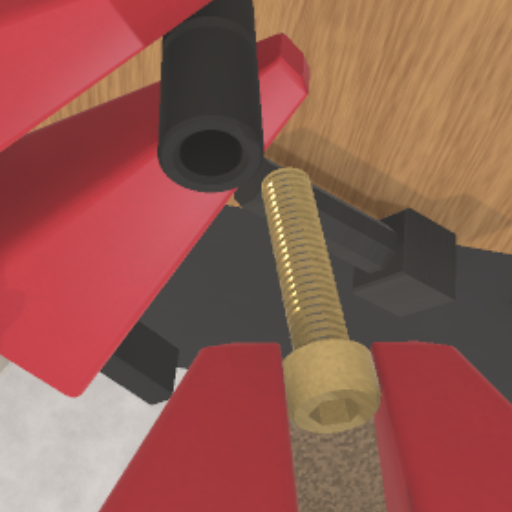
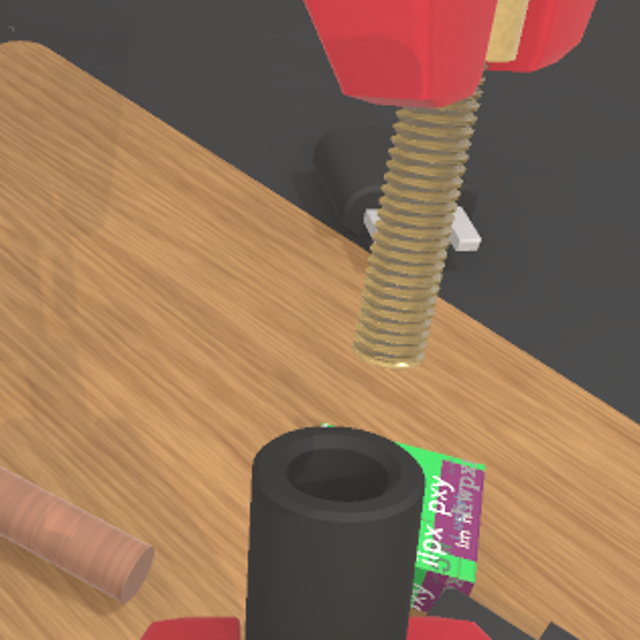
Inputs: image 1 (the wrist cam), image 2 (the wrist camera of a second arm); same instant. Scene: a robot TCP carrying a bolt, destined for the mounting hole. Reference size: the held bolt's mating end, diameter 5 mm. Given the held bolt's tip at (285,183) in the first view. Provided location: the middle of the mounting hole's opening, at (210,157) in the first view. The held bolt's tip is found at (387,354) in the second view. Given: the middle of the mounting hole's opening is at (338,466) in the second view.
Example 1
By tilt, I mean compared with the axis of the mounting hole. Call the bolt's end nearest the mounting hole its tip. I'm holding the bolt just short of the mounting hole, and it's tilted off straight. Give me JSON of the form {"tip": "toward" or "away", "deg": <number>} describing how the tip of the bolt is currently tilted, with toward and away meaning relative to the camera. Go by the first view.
{"tip": "toward", "deg": 3}
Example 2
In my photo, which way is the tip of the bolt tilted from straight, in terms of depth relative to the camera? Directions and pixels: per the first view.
Toward the camera
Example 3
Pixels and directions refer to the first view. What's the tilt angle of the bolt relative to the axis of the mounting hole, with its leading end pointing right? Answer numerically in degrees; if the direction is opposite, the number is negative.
-6
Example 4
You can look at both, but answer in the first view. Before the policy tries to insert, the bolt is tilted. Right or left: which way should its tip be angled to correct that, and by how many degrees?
Right, 6 degrees
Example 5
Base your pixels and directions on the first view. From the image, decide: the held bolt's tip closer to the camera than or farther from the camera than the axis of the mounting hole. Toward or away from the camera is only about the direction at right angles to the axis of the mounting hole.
Closer
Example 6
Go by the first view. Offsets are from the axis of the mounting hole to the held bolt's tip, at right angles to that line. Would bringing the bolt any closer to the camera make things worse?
Yes
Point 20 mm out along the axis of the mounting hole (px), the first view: (213,317)
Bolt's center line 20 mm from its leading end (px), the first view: (324,362)
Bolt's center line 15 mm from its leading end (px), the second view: (432,135)
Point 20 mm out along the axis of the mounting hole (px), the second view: (363,163)
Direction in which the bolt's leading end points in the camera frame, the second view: [-0.12, 0.92, 0.38]
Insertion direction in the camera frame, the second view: [-0.01, 0.90, 0.43]
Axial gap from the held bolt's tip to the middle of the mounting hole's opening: 5 mm
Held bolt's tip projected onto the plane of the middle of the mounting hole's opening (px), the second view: (380,417)
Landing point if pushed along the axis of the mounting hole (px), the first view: (282,149)
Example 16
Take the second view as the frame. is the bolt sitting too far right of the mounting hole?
yes
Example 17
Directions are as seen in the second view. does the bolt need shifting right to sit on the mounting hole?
no
